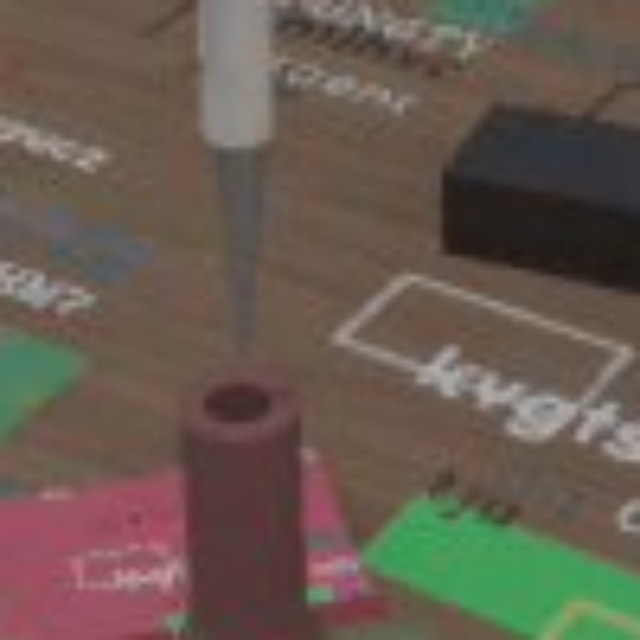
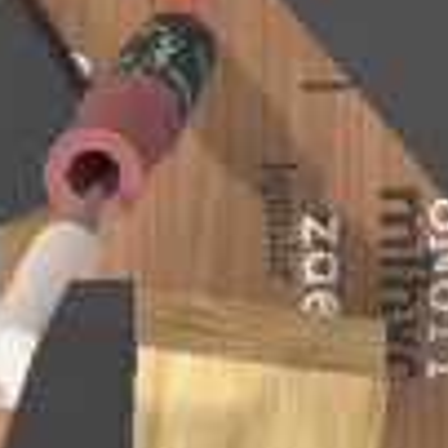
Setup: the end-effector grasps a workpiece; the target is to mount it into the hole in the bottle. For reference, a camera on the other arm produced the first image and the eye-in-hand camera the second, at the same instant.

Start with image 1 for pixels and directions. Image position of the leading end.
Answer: (244, 353)
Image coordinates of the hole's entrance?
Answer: (238, 403)
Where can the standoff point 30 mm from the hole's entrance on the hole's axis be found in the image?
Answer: (226, 188)
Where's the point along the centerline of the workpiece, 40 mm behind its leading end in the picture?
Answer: (235, 53)
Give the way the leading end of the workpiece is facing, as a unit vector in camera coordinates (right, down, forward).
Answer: [0.06, 0.91, 0.41]
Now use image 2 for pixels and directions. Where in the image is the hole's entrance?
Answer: (93, 176)
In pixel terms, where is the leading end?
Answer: (98, 188)
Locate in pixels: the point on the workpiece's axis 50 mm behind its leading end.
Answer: (37, 312)
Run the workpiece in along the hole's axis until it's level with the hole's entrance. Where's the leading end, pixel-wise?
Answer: (105, 176)
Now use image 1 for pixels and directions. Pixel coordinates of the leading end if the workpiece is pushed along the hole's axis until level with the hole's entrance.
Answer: (246, 396)
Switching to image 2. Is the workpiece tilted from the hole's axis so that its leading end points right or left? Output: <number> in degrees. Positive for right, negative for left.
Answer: -2
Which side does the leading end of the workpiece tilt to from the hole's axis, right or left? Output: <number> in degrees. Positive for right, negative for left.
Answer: -2
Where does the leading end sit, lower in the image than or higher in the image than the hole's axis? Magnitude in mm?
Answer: 0 mm
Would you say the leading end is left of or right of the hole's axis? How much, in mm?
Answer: right, 2 mm
